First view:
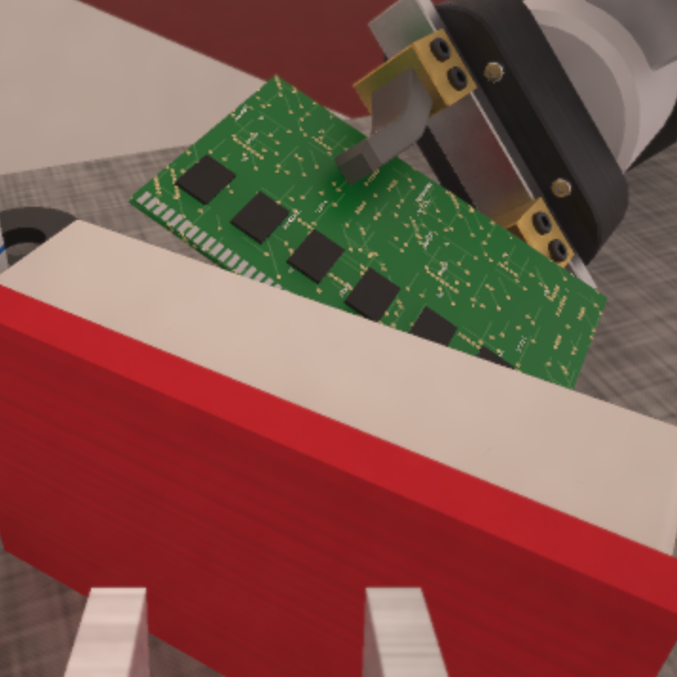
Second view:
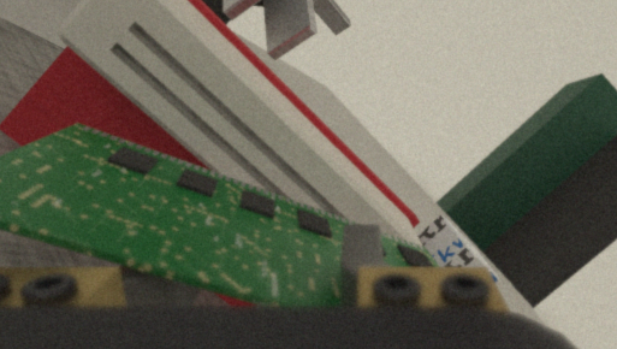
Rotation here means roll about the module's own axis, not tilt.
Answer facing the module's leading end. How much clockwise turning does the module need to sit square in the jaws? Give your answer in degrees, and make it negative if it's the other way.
24

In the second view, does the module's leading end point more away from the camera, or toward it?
away

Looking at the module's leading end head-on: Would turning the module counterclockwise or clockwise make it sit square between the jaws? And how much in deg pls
24 degrees clockwise

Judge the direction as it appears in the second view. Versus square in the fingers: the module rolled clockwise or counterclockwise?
clockwise
